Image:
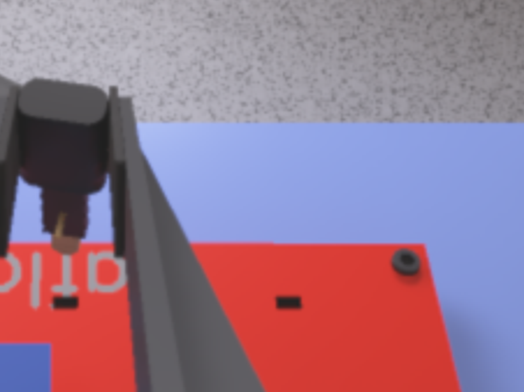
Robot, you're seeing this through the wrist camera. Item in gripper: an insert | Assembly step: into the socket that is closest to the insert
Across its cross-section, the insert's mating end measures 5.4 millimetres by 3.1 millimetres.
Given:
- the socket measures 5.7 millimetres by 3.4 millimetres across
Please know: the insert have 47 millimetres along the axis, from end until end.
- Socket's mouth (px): [65, 302]
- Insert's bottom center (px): [66, 252]
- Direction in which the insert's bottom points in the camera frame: [0.00, 0.63, 0.78]
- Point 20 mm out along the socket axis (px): [64, 253]
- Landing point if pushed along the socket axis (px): [67, 322]
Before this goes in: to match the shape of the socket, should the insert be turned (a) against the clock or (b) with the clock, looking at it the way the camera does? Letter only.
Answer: a
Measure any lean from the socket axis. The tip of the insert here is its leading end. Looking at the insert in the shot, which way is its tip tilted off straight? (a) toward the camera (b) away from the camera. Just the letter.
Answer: b
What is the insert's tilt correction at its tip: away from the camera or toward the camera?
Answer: The tip needs 2° toward the camera.
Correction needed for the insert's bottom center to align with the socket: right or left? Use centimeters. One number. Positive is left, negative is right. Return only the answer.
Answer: 0.0
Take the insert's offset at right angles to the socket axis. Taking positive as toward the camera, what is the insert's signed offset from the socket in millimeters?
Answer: +5 mm
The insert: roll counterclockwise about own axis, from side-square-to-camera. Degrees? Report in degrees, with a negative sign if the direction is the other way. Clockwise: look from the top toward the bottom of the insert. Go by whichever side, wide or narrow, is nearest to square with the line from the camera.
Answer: -12
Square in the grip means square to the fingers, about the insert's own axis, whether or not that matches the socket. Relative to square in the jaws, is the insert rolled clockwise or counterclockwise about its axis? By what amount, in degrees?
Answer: Clockwise, 10°
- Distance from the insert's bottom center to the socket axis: 0.5 cm
